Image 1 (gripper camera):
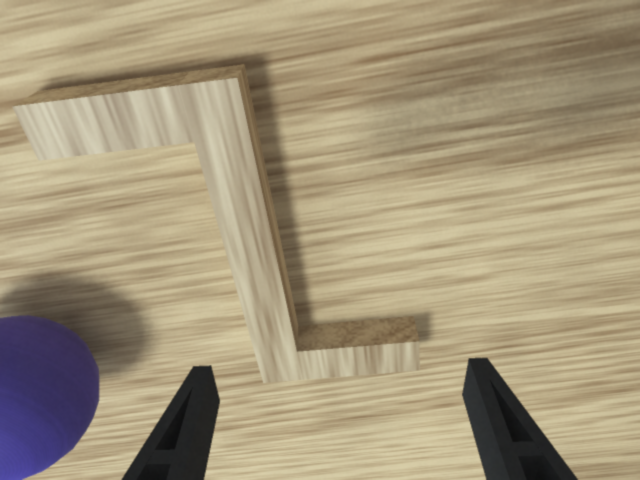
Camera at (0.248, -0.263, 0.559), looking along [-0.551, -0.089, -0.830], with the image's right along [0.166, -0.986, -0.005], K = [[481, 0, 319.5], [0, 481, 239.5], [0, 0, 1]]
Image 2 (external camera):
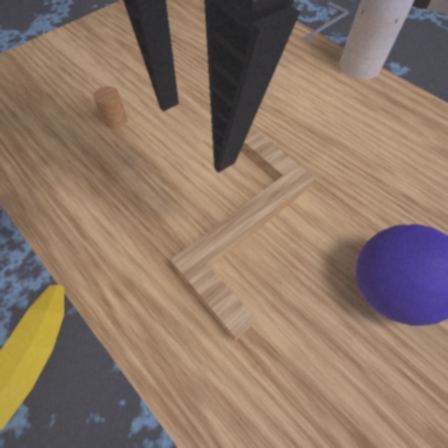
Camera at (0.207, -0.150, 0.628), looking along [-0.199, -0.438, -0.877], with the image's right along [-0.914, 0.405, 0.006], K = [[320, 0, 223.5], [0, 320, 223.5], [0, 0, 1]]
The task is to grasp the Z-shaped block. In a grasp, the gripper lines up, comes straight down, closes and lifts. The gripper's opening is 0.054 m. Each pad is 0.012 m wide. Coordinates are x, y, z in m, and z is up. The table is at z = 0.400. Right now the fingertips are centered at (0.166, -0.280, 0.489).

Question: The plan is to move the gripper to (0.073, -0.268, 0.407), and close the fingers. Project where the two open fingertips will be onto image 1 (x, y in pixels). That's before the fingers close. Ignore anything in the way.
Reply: (213, 369) and (329, 366)

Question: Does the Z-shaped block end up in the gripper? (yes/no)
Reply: no
